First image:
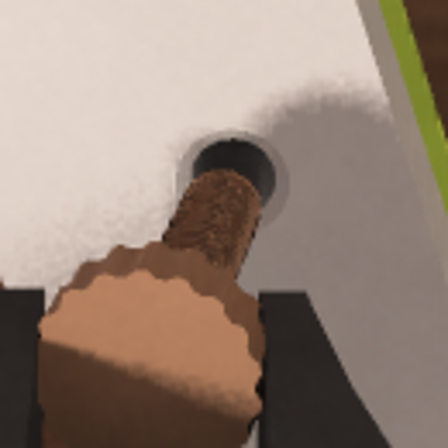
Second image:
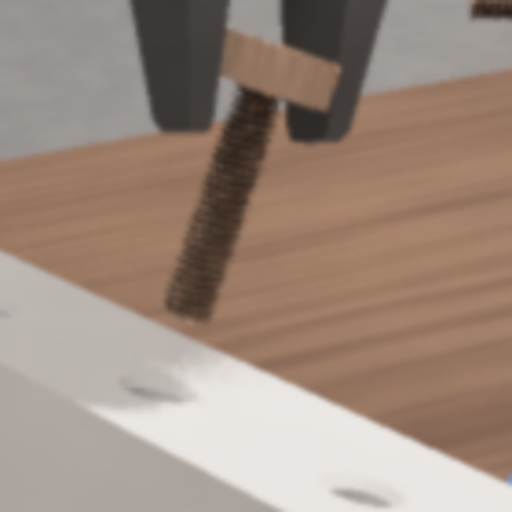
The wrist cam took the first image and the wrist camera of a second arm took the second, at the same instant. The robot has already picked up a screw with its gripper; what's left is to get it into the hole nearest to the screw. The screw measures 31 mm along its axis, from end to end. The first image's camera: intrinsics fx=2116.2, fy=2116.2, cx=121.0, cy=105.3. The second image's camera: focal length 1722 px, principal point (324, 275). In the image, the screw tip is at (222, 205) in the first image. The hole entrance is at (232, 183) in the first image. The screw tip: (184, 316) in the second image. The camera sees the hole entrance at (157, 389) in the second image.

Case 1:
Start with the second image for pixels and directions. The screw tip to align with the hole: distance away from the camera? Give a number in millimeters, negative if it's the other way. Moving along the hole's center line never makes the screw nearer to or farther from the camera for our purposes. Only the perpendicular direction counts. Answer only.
1.1
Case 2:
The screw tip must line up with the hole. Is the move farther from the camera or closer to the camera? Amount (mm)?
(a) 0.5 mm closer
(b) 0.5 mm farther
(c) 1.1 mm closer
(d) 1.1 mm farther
d
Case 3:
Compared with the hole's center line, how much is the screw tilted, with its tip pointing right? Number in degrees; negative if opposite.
-6
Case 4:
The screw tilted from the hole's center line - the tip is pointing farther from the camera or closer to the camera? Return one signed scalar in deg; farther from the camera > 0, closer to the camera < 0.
-3
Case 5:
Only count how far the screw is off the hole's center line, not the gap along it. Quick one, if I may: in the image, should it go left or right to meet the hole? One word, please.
left
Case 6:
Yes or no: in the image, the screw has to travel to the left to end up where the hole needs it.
Yes
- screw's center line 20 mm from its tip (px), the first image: (175, 312)
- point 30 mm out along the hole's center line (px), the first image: (216, 343)
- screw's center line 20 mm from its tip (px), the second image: (244, 140)
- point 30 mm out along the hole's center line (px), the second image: (217, 122)
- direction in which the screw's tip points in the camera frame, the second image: [-0.33, 0.94, 0.13]
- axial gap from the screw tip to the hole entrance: 8.9 mm
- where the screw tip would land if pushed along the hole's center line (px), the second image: (167, 394)
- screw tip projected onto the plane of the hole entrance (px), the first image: (227, 165)
